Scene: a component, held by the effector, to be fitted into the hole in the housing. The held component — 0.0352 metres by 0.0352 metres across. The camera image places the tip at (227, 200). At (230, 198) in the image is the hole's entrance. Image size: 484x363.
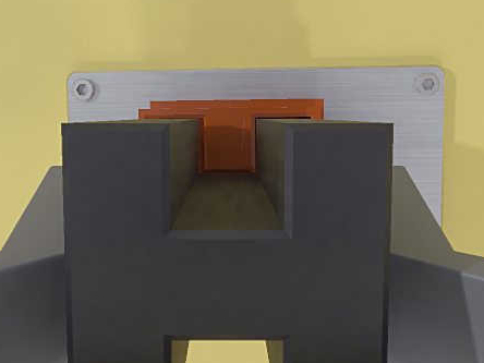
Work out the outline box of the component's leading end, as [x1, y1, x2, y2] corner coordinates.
[149, 122, 305, 276]
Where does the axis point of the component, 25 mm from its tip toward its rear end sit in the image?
(227, 215)
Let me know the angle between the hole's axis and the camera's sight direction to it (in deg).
8
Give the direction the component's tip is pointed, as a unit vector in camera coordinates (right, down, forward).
[0.00, -0.13, 0.99]
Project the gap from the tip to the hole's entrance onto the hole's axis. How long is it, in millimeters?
Can't tell exactly from nearly end-on: roughly 3 to 21 mm. A side view would help.
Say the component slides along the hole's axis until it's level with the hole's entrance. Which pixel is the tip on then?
(229, 197)
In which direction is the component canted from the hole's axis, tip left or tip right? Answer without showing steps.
Left
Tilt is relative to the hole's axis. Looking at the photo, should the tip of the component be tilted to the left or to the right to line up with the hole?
To the right.
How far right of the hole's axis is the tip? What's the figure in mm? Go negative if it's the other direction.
-0.2
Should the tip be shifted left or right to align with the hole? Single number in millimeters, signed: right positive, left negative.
0.2
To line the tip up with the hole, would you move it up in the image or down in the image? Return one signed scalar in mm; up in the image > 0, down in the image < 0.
-0.2
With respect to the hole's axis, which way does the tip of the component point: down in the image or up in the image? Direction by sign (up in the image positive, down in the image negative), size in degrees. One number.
-1
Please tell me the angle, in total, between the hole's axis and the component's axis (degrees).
4
